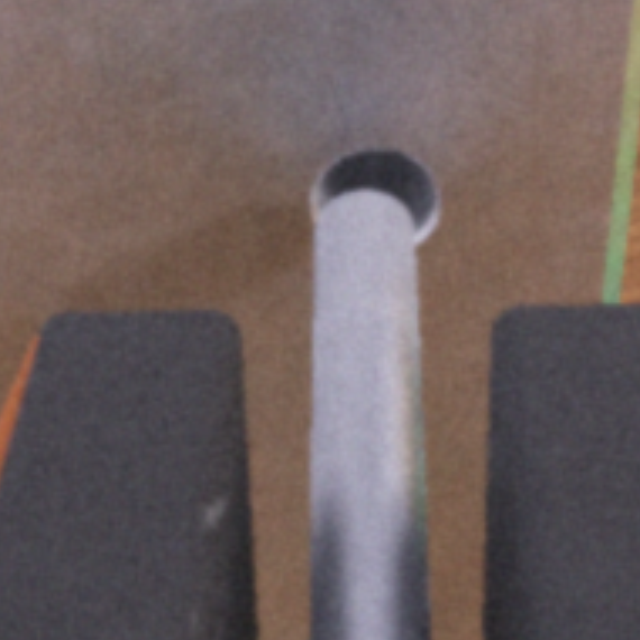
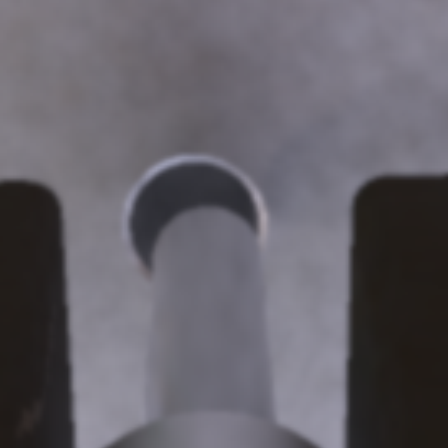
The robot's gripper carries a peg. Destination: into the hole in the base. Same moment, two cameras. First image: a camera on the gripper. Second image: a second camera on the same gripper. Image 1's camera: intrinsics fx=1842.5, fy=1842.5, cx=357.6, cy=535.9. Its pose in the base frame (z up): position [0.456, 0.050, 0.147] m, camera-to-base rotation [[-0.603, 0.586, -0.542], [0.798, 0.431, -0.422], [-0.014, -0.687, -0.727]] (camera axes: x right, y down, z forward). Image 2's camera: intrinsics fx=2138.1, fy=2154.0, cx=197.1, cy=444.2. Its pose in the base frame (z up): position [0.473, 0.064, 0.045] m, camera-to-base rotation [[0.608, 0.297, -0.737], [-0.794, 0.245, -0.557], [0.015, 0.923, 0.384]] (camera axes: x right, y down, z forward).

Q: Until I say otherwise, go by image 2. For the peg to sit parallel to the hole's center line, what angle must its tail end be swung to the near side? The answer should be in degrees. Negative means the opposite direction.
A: 0.0
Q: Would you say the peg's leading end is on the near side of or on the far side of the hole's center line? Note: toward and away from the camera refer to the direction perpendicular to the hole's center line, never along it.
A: far side
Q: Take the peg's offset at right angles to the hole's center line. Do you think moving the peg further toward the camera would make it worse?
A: No
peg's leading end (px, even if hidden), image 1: (364,222)
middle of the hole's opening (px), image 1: (375,203)
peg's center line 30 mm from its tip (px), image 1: (369,599)
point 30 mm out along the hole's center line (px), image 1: (383,566)
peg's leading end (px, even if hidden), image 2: (207,255)
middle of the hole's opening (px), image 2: (194,227)
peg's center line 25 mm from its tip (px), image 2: (210,431)
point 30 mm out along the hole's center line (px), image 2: (193,435)
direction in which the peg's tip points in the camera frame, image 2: [0.00, -0.38, 0.92]
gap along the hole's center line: 2.8 mm
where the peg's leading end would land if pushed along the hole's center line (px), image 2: (207,239)
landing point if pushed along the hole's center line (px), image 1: (364,193)
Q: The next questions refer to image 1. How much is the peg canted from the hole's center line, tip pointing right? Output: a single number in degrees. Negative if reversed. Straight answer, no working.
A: 0.0
